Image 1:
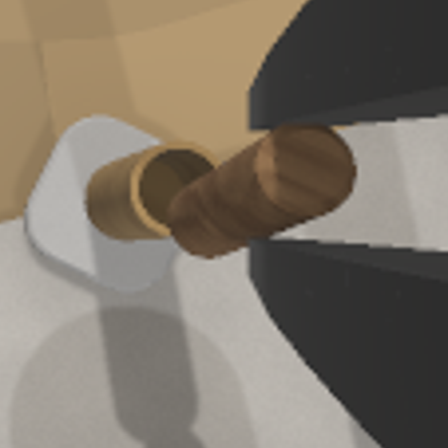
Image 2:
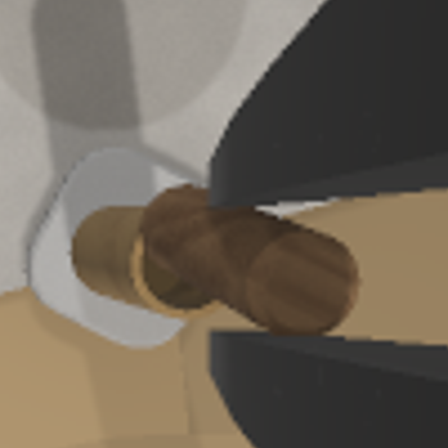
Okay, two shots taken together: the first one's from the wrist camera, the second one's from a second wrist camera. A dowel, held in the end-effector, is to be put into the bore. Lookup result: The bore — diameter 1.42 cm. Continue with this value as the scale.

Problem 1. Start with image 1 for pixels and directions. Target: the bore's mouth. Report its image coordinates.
[179, 188]

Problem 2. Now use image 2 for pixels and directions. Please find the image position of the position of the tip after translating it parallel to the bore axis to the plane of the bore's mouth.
[170, 225]

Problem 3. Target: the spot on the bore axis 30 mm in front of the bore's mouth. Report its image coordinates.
[265, 278]

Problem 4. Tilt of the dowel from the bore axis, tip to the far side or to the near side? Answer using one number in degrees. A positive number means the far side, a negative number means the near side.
-1

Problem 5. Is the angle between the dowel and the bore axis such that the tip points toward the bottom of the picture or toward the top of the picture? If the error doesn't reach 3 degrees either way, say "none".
up

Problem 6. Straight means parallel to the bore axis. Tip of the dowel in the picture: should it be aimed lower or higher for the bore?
lower

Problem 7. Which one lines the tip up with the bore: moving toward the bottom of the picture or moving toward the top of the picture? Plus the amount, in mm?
down, 5.6 mm

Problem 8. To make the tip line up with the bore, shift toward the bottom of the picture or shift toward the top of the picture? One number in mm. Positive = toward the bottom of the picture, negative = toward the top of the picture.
5.6

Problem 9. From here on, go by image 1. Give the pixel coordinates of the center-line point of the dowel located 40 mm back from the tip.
[294, 174]

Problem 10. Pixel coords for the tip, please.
[203, 222]

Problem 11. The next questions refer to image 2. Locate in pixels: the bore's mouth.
[187, 264]

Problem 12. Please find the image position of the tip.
[180, 226]

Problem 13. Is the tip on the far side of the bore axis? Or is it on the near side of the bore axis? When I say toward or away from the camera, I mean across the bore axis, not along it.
near side

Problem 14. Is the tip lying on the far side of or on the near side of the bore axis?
near side

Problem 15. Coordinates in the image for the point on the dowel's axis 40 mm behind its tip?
[289, 279]

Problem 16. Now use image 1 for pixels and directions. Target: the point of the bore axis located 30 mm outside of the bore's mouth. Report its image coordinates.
[239, 175]

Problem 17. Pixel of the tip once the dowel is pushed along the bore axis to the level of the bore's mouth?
[195, 222]

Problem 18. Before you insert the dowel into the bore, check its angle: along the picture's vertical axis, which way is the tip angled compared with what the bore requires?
Down
